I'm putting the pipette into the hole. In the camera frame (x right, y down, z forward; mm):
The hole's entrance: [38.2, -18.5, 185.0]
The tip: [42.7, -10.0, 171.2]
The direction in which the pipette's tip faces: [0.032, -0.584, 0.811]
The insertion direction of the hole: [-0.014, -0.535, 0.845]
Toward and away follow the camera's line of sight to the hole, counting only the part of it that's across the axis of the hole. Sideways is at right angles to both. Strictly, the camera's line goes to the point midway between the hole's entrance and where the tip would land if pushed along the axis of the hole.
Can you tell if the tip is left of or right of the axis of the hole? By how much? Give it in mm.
4 mm right

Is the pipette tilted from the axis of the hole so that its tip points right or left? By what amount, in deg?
4 degrees right

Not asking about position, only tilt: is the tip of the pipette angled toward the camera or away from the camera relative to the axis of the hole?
toward
